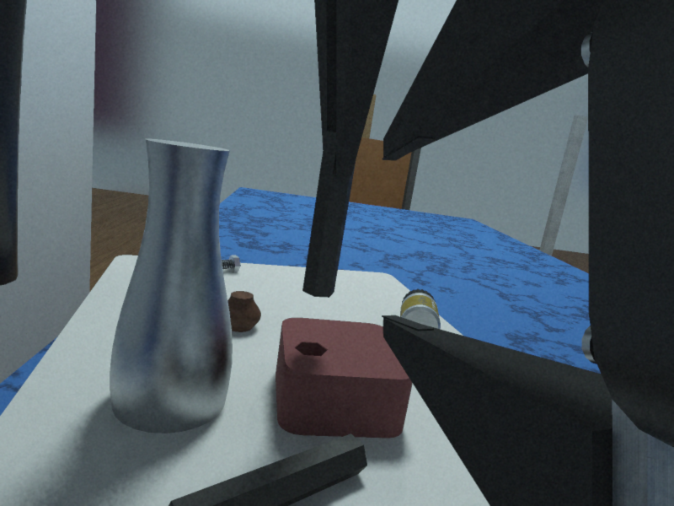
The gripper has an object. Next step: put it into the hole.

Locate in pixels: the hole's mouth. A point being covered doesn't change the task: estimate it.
(311,348)

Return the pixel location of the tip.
(318,292)

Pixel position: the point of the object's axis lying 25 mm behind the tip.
(325,246)

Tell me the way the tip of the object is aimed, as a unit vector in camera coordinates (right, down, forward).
[-0.16, 0.96, 0.23]

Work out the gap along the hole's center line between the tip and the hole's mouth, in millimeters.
30.3

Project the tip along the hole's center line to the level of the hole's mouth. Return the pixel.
(310,345)

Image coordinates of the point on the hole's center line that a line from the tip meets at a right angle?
(318,294)

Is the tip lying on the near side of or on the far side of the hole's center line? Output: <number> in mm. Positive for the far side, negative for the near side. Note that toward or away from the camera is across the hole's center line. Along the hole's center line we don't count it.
3.9

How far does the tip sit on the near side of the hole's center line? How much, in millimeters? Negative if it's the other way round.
-3.9

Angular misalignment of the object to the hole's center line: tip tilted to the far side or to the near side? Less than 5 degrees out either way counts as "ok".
ok

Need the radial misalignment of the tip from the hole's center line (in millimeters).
3.9
